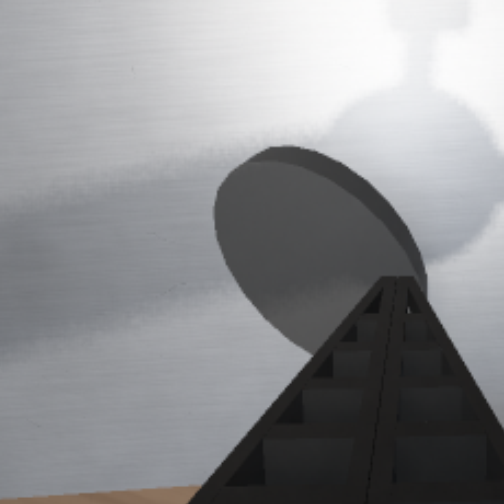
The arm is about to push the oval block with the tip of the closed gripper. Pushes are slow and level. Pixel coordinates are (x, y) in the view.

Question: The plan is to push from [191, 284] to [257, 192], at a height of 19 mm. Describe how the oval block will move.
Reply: It slides, and turns clockwise by about 25° (seen from above).
